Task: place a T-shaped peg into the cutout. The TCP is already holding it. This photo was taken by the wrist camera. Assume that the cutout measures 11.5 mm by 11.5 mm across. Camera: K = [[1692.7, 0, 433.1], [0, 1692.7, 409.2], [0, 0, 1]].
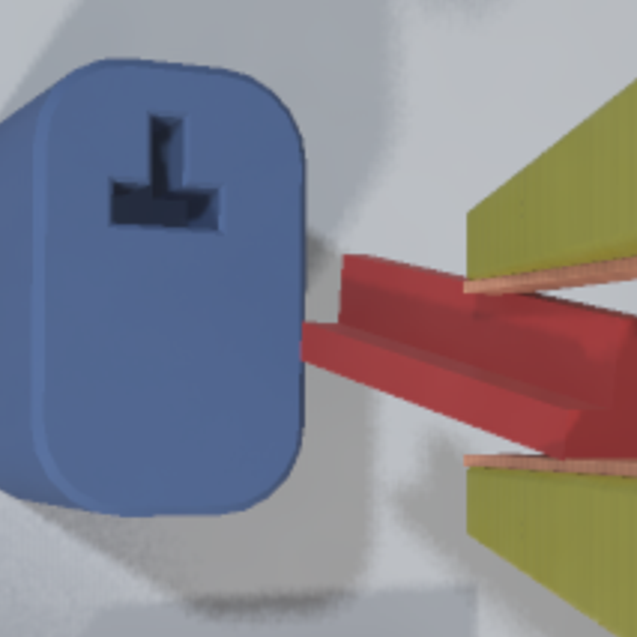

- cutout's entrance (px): (168, 171)
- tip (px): (352, 307)
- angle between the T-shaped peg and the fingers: 10 deg
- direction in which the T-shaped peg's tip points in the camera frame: [-0.46, -0.18, 0.87]
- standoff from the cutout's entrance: 8.1 mm
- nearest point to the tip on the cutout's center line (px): (193, 160)
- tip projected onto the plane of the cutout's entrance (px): (322, 312)
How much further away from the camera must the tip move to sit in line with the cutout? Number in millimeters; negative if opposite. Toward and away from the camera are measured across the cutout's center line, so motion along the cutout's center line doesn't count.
-12.5
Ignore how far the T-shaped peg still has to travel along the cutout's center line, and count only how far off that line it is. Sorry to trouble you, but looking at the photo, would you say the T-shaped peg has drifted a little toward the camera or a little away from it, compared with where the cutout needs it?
away
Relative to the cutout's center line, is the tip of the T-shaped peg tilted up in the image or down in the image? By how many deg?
up, 10 deg
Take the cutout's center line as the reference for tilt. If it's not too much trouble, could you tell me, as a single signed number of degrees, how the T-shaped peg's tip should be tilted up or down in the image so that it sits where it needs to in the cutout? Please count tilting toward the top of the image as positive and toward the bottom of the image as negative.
-10°
